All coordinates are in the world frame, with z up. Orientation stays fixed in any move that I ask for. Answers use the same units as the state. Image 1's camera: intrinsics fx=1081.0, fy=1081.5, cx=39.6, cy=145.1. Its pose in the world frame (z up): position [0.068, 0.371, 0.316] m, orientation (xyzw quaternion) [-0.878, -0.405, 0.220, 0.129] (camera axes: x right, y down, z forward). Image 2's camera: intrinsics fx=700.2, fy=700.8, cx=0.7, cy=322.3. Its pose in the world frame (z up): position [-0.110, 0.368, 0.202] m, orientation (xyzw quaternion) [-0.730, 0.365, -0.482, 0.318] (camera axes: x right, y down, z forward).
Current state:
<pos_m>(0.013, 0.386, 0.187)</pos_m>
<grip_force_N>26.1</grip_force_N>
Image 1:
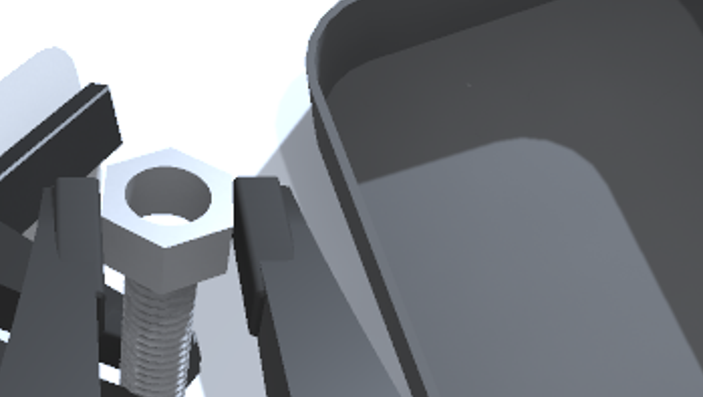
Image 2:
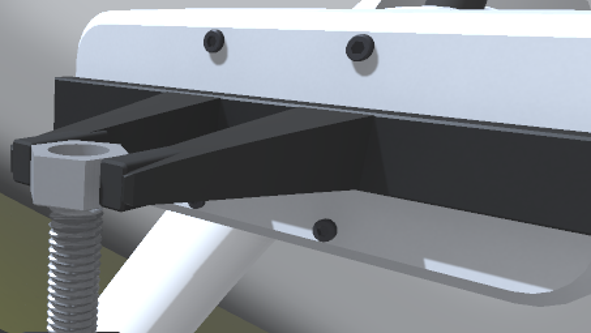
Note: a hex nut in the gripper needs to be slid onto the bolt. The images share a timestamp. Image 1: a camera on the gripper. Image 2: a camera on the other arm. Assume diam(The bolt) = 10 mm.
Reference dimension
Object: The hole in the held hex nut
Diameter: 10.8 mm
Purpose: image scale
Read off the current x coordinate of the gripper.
0.013

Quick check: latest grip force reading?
26.1 N
